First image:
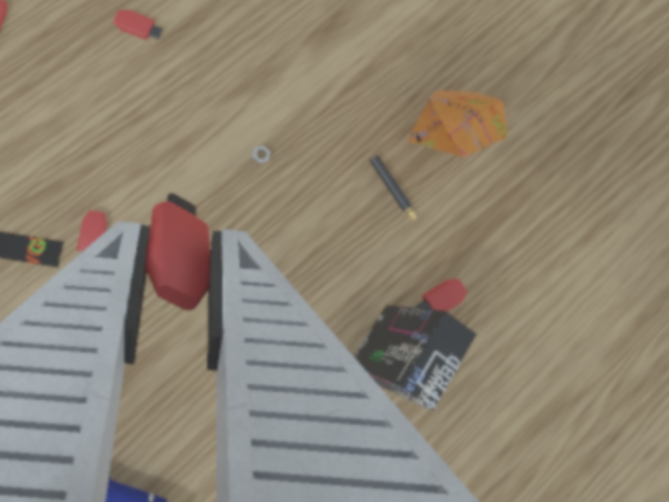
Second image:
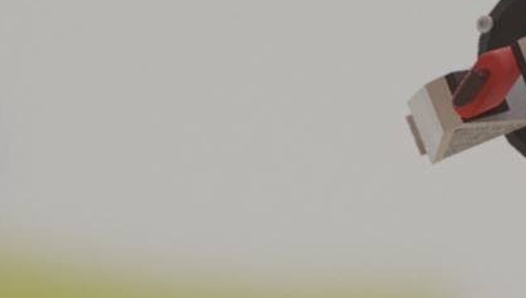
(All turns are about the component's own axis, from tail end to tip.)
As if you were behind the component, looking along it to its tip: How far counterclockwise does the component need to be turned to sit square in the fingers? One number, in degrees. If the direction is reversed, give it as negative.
+31
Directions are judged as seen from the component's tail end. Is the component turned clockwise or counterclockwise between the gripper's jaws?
clockwise
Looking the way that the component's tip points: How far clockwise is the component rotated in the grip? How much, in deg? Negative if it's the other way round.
+31
